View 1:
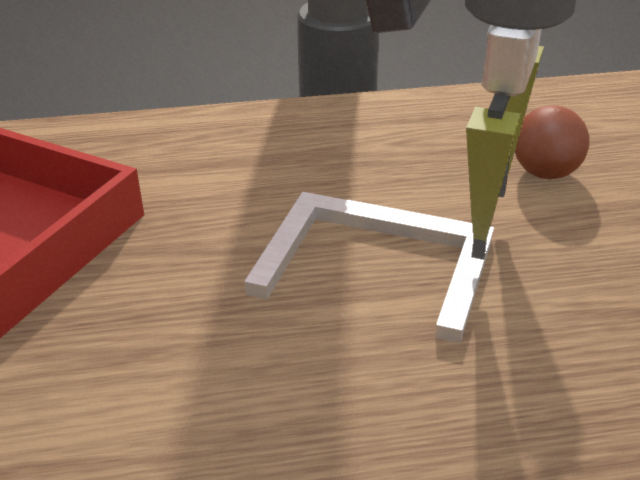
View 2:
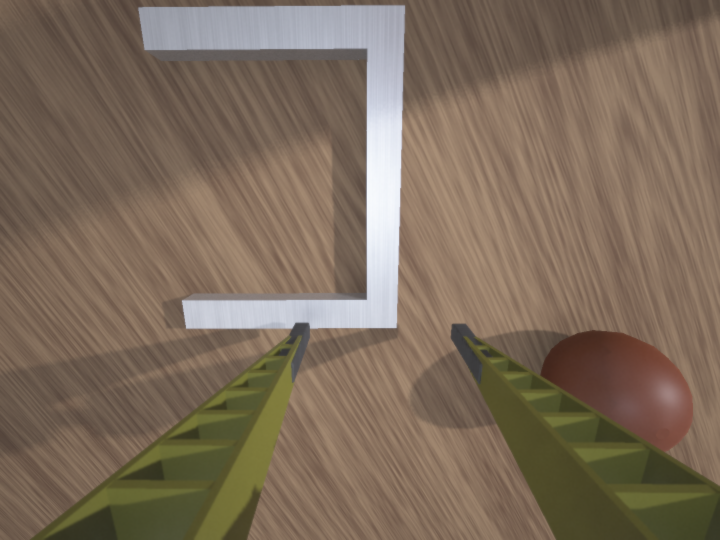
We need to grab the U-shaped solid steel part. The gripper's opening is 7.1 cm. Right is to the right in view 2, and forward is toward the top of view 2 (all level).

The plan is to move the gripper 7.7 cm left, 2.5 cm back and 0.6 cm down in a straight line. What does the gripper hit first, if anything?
Nothing
